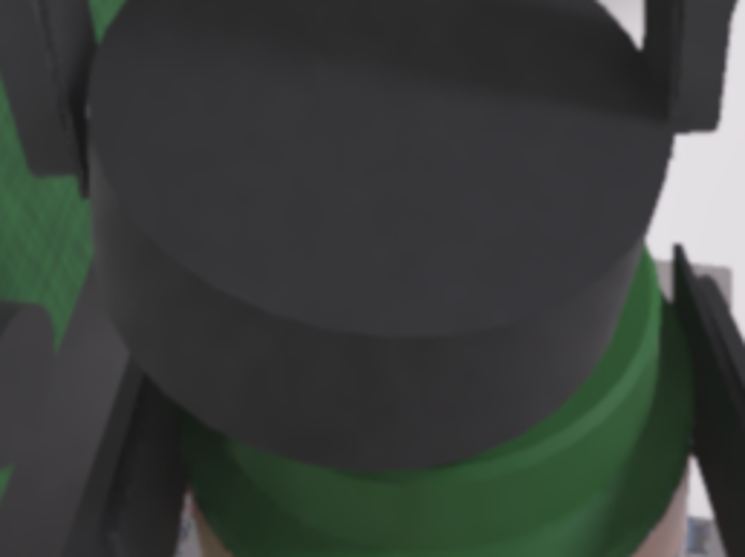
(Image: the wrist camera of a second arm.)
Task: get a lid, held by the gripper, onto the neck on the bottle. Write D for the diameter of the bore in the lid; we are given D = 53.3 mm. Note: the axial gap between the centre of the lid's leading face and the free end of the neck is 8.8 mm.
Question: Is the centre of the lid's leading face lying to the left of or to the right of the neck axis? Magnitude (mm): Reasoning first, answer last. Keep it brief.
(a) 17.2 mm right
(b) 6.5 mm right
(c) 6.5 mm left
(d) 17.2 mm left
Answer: Leading end at (364, 216), neck at (428, 272)
Gap along the axis ≈ 8.8 mm
Pushed straight on, it lands at (370, 275)
Its miss has a component of 58.0 px to the left
Scale that way ≈ 8.86 px/mm
Offset = 58.0 / 8.86 = 6.5 mm
Answer: c

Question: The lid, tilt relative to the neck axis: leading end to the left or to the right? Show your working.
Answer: Leading end at (364, 216)
20 mm back along its center line: (385, 85)
If it were straight, that would be at (350, 68)
The difference has a component of 33.1 px to the right
At about 9.86 px/mm, that's 33.1 / 9.86 = 3.4 mm
Its back end leans asin(3.4 / 20) = 10° that way, so its leading end points to the left
Answer: Left

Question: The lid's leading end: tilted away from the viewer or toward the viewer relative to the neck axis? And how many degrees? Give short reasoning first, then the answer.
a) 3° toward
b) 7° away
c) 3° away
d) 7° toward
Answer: Leading end at (364, 216)
20 mm back along its center line: (385, 85)
If it were straight, that would be at (350, 68)
The difference has a component of 15.8 px toward the viewer
At about 5.97 px/mm, that's 15.8 / 5.97 = 2.6 mm
Its back end leans asin(2.6 / 20) = 7° that way, so its leading end points away from the viewer
Answer: b

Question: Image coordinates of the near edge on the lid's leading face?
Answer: (371, 472)

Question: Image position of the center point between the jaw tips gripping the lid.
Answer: (377, 140)

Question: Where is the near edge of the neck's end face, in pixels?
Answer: (448, 467)

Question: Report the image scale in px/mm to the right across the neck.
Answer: 8.9
